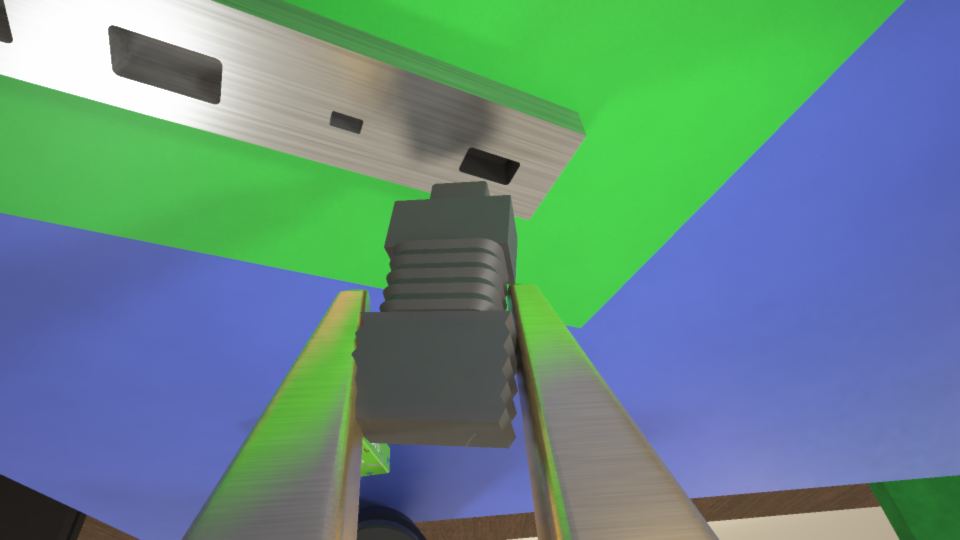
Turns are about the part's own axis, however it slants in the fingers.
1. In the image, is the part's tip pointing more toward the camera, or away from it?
Away

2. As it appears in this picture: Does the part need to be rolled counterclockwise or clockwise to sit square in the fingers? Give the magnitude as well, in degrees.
Clockwise, 12°
